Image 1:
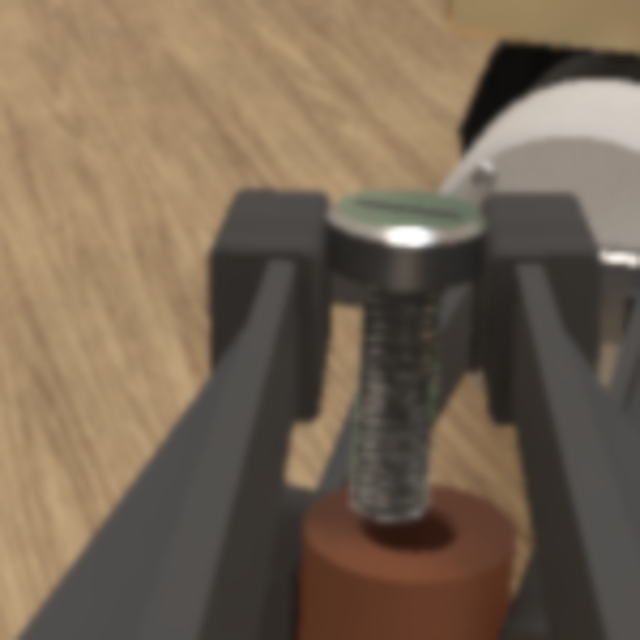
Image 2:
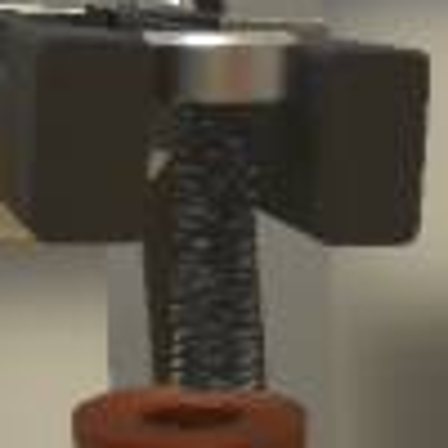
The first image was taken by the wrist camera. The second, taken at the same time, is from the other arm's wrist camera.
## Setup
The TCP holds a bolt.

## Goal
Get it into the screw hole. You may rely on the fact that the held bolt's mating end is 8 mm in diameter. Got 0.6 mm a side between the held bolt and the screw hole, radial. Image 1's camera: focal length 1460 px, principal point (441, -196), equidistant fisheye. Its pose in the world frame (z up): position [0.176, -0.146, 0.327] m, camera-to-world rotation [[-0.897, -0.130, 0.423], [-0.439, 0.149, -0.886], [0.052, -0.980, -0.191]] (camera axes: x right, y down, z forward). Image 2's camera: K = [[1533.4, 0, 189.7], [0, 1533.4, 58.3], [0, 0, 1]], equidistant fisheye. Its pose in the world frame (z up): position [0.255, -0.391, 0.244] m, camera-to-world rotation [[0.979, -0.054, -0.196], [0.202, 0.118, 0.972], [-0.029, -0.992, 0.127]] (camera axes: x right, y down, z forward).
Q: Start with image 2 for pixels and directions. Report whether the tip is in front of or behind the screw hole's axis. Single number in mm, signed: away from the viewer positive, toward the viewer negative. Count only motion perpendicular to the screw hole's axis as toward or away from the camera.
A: 0.5

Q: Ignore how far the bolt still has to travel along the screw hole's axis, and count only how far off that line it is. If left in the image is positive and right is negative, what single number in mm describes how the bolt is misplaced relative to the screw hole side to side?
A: -2.3 mm

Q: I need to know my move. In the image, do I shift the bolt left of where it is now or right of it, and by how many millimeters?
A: Left of it, 2.3 mm

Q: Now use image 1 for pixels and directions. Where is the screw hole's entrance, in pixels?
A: (410, 528)

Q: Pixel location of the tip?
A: (388, 504)

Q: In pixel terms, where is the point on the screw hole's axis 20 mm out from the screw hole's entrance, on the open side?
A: (422, 352)

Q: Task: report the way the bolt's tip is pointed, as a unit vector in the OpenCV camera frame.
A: [-0.07, 1.00, 0.02]

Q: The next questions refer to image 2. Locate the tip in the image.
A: (215, 384)

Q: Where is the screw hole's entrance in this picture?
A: (190, 413)

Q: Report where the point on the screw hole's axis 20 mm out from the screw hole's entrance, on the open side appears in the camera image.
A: (190, 197)

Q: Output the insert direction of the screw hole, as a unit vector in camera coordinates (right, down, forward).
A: [0.00, 1.00, 0.04]

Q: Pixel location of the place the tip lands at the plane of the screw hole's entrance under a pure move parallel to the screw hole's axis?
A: (215, 411)

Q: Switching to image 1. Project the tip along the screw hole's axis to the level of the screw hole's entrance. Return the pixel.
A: (387, 526)

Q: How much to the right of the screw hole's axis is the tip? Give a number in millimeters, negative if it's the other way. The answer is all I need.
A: -2.4

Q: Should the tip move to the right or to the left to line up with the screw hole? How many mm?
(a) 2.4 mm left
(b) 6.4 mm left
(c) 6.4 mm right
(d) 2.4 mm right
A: d
